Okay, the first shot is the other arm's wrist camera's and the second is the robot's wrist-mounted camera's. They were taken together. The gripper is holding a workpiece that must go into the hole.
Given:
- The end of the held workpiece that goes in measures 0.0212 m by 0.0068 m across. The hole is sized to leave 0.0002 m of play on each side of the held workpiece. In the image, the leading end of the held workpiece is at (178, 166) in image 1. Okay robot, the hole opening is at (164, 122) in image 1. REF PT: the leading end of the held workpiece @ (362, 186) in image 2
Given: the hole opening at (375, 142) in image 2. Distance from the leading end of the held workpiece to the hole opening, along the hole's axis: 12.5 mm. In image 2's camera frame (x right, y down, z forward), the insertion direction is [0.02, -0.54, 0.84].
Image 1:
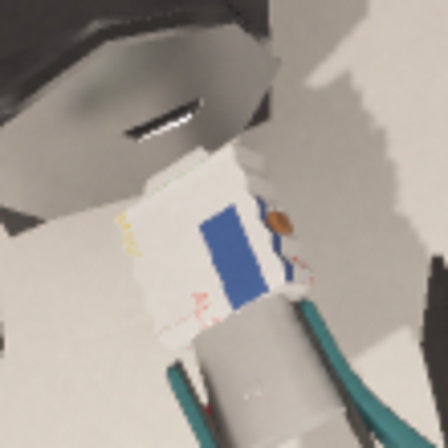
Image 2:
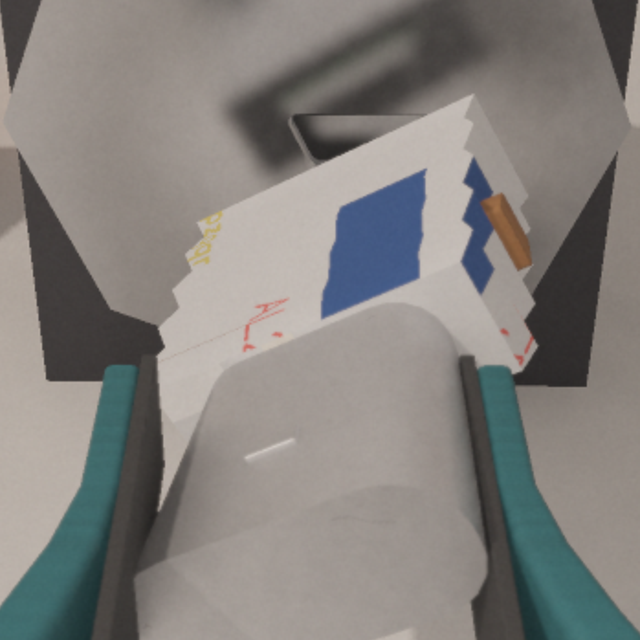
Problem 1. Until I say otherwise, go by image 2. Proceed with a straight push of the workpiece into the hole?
Not yet. Tilt the workpiece's rear end 5° to the right, pivoting on its tip. Turn it 30° clockwise, as seen from its rear end. Shift the workpiece 1.8 mm to the right. Then guide it straight in.
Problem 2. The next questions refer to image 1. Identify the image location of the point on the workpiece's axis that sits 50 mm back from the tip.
(253, 355)
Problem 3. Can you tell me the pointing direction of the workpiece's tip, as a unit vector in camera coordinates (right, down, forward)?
[-0.35, -0.86, 0.36]
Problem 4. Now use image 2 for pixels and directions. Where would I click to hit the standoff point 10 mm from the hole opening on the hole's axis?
(377, 178)
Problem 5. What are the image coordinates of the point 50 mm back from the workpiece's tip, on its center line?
(322, 439)
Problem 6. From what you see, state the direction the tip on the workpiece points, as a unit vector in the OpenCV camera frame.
[0.11, -0.53, 0.84]
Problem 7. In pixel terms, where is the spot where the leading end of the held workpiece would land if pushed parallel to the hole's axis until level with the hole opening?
(361, 141)
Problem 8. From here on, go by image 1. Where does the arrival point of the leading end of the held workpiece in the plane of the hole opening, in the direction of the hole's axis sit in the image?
(157, 124)
